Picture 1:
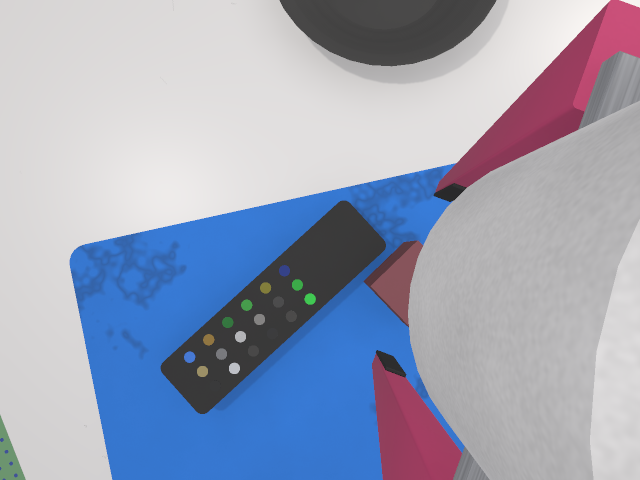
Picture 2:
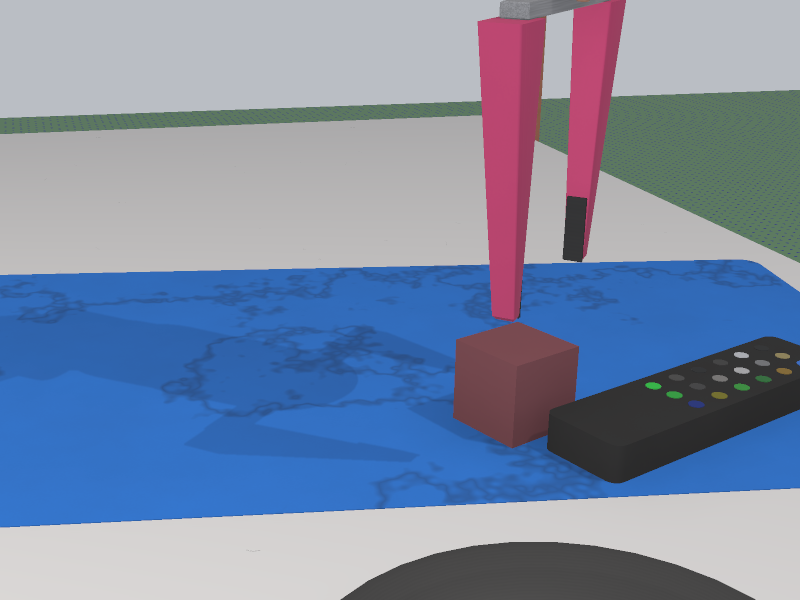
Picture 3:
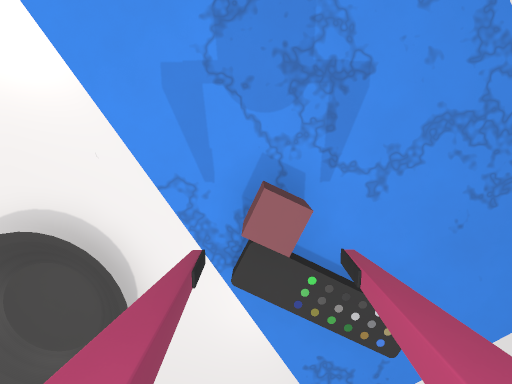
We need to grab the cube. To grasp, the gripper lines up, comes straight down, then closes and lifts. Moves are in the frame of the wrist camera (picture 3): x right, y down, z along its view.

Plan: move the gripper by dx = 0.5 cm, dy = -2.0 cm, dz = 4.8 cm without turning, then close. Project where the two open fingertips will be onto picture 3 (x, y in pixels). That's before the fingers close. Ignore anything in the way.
(222, 215) and (327, 215)

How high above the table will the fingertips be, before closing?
1.6 cm

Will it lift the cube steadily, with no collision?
Yes

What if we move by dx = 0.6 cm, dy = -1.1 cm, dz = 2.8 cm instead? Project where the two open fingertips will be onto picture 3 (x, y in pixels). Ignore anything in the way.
(221, 230) and (337, 230)

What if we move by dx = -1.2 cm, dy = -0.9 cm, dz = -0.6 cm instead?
(183, 242) and (322, 242)

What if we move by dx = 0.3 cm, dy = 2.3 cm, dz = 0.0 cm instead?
(210, 294) and (345, 293)

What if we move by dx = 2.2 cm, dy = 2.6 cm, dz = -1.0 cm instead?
(240, 306) and (384, 305)

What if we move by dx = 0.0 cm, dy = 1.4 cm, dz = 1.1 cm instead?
(208, 273) and (335, 272)

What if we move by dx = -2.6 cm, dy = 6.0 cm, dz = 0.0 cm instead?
(162, 355) and (297, 354)

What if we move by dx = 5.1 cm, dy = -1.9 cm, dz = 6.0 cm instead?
(280, 215) and (379, 215)
